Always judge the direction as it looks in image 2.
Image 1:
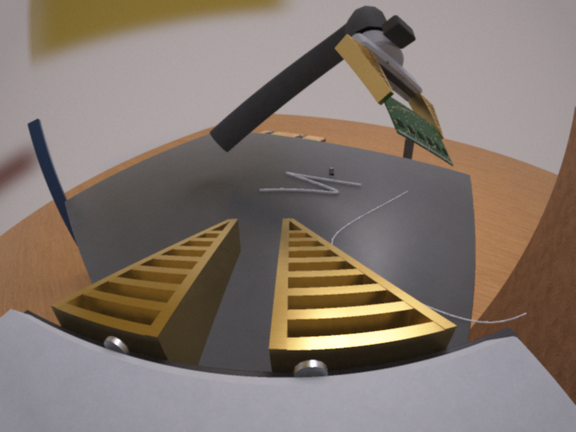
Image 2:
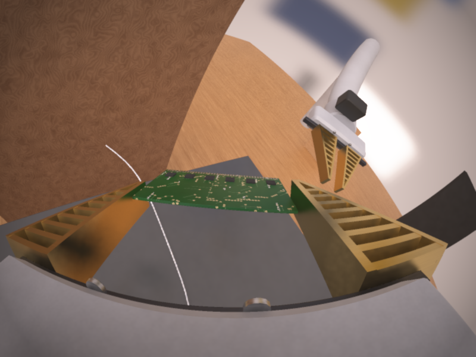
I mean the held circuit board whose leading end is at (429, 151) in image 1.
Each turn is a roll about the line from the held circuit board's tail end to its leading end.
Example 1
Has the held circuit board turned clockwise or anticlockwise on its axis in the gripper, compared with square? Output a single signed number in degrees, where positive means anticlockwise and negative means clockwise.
-6
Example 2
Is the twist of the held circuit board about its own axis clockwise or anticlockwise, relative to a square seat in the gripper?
Clockwise
